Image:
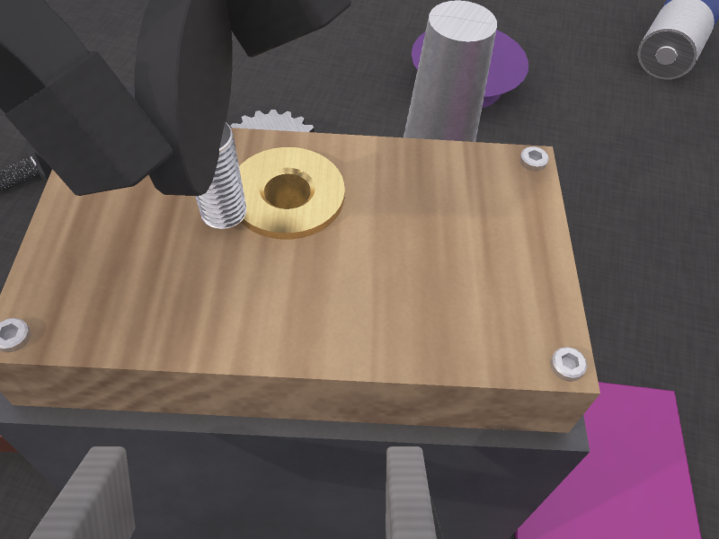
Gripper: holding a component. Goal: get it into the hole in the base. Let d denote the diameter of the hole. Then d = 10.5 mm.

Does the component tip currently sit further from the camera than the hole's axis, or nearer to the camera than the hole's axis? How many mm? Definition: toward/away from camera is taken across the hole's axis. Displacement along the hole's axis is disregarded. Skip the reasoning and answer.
5.6 mm nearer
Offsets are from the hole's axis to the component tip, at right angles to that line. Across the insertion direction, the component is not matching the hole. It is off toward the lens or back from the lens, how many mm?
Toward the lens, 5.6 mm.
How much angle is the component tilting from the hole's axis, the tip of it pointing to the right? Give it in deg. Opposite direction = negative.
2
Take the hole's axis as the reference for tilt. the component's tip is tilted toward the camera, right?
no
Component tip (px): [224, 212]
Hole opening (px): [287, 187]
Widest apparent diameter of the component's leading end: 45 px
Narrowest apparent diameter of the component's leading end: 34 px
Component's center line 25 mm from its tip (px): [204, 128]
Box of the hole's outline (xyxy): [263, 170, 310, 205]
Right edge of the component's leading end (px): [246, 209]
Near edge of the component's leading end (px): [225, 229]
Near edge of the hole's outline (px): [289, 205]
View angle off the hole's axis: 42°
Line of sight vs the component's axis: 39°
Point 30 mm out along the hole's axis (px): [280, 79]
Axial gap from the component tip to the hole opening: 0.3 mm
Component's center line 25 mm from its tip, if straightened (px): [208, 124]
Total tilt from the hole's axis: 2°
